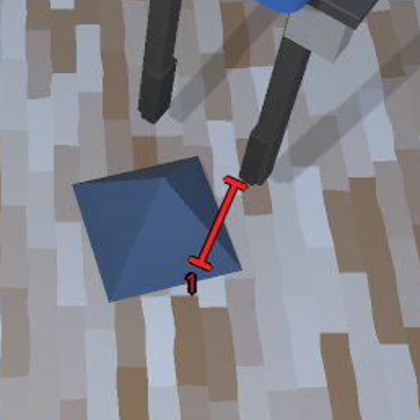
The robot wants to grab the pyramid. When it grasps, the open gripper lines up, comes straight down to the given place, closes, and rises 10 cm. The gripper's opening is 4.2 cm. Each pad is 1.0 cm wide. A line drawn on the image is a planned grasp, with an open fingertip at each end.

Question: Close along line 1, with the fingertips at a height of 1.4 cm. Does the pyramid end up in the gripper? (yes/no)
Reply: no
